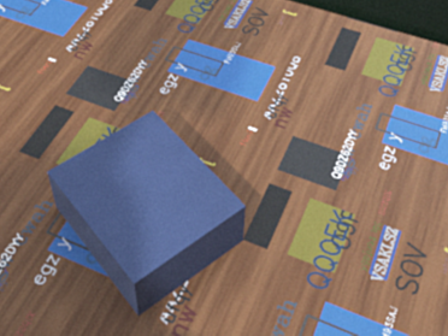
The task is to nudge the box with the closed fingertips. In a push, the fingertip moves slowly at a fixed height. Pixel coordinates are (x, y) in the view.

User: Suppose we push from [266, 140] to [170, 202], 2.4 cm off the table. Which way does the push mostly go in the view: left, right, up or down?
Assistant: left

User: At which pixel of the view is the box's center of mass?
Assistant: [146, 206]

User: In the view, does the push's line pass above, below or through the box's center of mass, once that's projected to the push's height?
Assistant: Below it

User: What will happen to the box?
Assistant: It slides, and turns clockwise by about 20° (seen from above).
